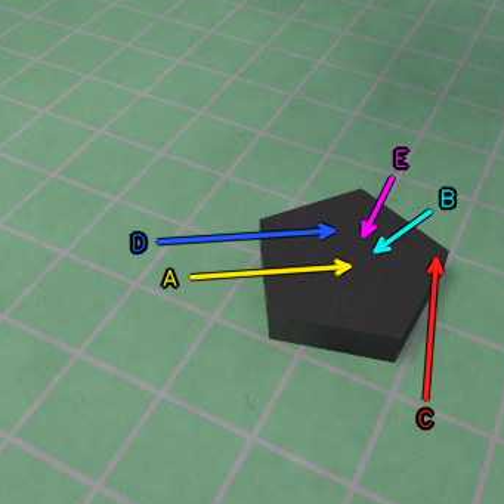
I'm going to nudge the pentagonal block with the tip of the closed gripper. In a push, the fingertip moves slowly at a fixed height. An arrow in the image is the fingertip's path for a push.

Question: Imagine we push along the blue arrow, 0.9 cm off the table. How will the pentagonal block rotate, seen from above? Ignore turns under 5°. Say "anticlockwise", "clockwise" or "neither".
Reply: clockwise
